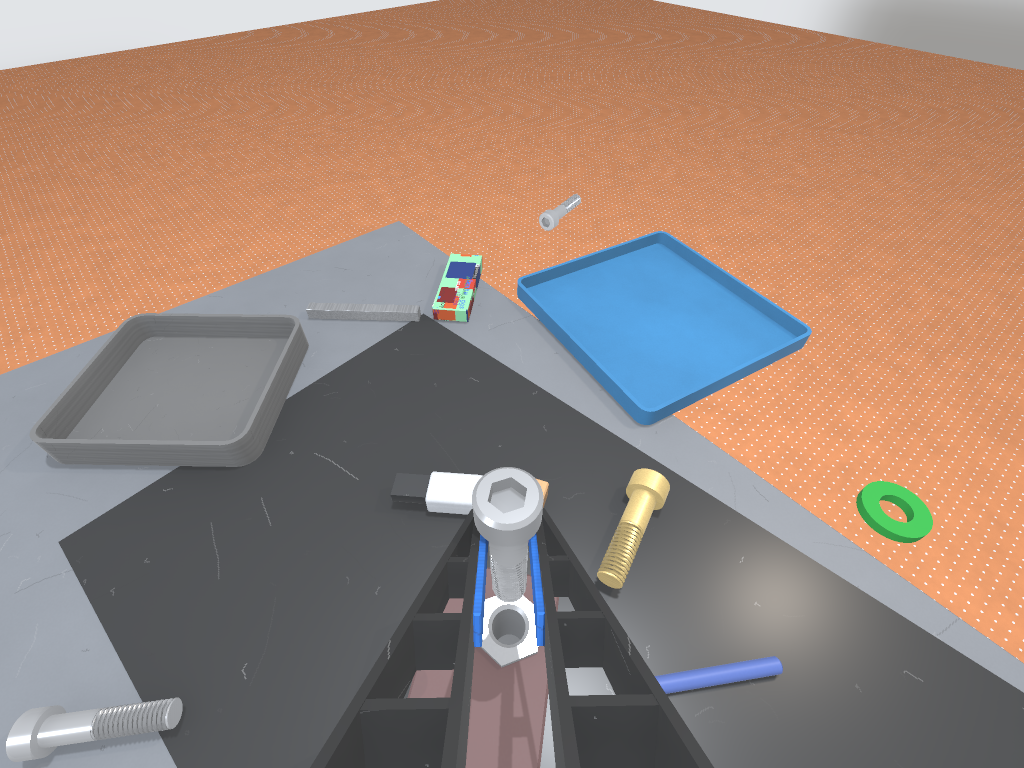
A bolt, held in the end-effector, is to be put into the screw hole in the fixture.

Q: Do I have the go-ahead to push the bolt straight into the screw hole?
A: Yes. It's lined up and straight, so guide it straight in.
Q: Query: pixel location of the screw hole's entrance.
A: [508, 625]
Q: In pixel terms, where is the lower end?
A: [509, 585]
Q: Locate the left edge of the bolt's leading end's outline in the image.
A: [492, 586]
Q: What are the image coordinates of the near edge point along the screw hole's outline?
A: [508, 643]
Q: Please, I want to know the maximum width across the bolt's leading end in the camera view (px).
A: 33 px
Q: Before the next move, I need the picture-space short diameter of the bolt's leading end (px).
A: 33 px
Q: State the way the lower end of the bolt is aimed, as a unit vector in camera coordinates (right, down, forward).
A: [0.00, 0.68, 0.73]
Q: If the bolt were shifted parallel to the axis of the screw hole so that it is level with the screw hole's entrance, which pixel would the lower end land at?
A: [509, 625]
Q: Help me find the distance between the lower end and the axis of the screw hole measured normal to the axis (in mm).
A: 0.4 mm
